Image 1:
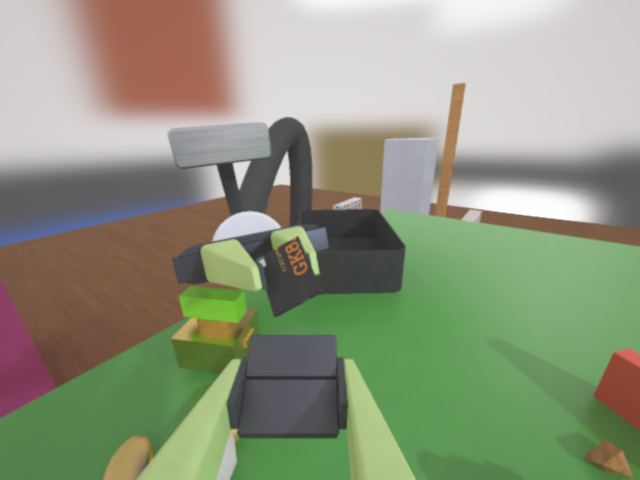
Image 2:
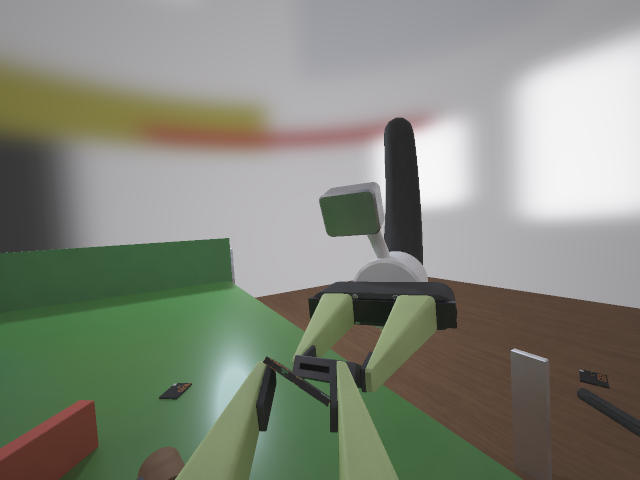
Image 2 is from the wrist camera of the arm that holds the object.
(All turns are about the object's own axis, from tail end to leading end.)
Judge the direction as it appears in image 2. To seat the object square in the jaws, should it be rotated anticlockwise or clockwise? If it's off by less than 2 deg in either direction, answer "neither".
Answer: anticlockwise
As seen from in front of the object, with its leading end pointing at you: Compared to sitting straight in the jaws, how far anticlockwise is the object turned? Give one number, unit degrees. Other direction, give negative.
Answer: 30.2
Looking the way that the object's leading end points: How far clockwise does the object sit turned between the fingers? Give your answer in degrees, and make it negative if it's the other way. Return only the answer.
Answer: 30.2
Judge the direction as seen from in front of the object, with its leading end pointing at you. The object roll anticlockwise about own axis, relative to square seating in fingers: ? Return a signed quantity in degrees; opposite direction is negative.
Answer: 30.2
